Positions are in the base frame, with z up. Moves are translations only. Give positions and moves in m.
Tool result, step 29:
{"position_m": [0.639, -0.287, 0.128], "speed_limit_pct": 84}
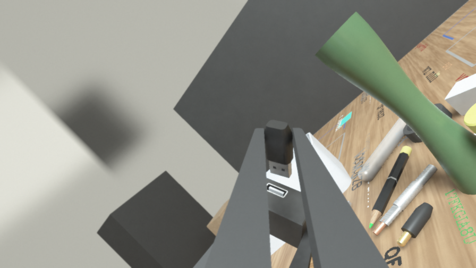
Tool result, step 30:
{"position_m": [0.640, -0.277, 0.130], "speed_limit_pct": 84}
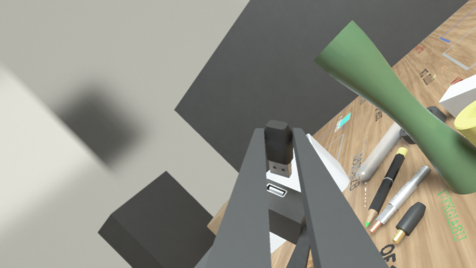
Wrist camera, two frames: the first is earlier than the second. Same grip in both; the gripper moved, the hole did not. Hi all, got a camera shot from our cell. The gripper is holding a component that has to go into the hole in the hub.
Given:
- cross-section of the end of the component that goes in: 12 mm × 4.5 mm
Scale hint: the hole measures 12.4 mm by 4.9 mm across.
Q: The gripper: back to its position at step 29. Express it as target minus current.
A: [-0.001, -0.010, -0.002]
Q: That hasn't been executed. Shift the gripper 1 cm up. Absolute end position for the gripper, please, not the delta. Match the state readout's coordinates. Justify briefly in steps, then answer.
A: Now at [0.640, -0.277, 0.130]
Move by [0.000, 0.000, 0.010]
x: 0.640 + 0.000 = 0.640
y: -0.277 + 0.000 = -0.277
z: 0.130 + 0.010 = 0.140
Answer: [0.640, -0.277, 0.140]
